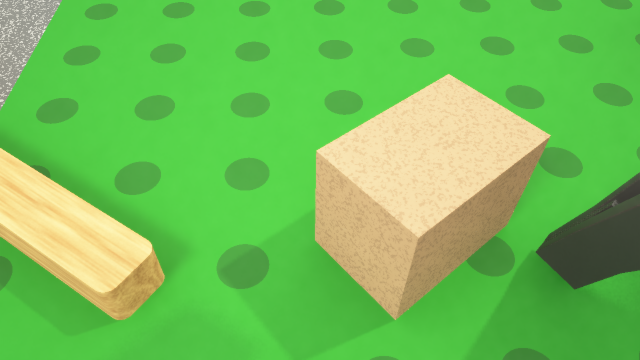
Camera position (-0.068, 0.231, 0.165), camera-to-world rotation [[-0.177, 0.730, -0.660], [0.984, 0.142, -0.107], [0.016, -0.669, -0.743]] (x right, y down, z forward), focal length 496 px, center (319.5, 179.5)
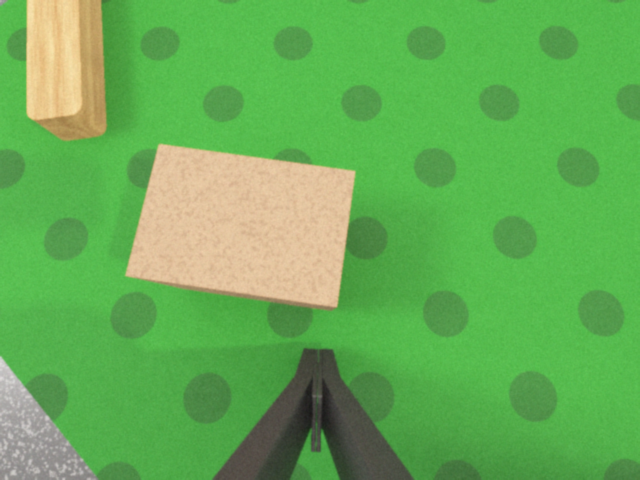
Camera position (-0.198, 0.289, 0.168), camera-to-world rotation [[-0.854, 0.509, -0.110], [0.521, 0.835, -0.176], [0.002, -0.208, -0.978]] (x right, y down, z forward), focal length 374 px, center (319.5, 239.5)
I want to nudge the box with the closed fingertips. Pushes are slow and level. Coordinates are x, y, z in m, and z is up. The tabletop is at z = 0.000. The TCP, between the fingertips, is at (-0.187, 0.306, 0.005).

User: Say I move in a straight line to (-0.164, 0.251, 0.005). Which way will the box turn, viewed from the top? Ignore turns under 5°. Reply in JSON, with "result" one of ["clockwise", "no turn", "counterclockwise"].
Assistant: {"result": "clockwise"}
